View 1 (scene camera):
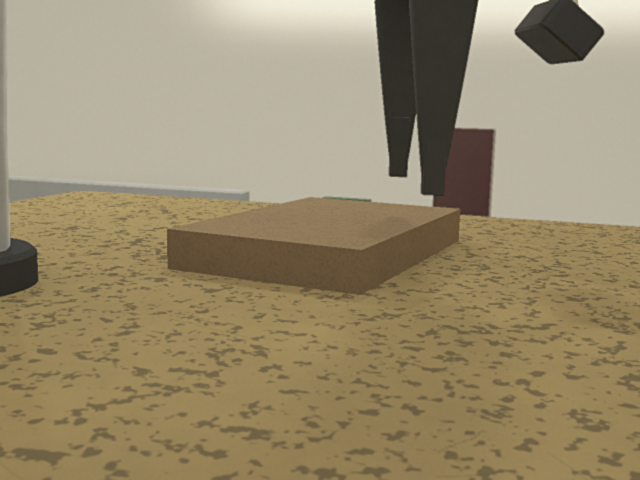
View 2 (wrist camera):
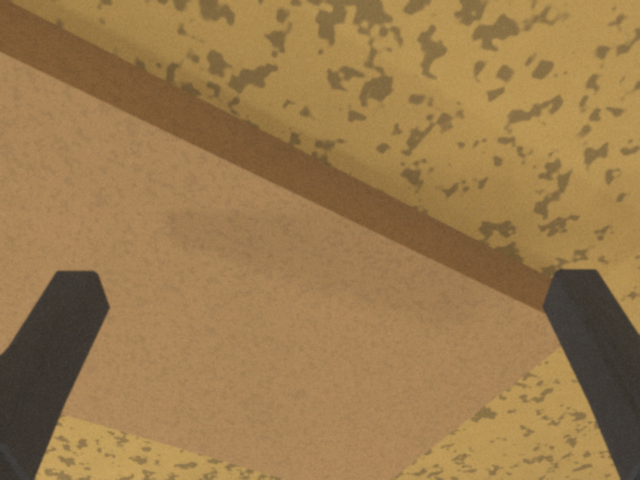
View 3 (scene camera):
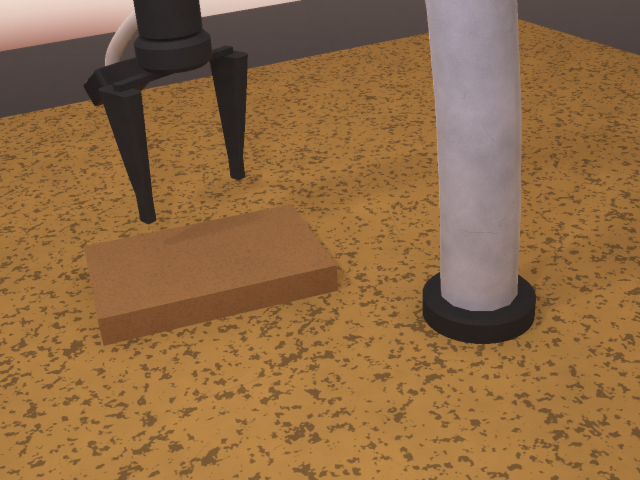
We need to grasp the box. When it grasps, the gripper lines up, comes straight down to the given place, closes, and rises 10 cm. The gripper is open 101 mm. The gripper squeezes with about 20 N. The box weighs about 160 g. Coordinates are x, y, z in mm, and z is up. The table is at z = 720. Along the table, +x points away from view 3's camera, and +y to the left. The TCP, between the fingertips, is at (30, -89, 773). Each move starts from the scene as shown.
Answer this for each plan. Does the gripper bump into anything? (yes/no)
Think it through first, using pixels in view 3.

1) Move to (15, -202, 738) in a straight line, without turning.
Path of the gripper's tip: (195, 198) to (318, 232)
Height above the table: 53 mm to 18 mm
After 94 mm, a finger hits the box at (248, 246).
Answer: yes

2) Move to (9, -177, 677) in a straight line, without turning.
Path of the gripper's tip: (195, 198) to (295, 293)
Height above the table: 53 mm to -43 mm
After 39 mm, a finger hits the box at (179, 247).
Answer: yes

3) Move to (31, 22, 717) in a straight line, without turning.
Path of the gripper's tip: (195, 198) to (88, 256)
Height above the table: 53 mm to -3 mm
After 62 mm, a finger hits the box at (91, 247).
Answer: yes
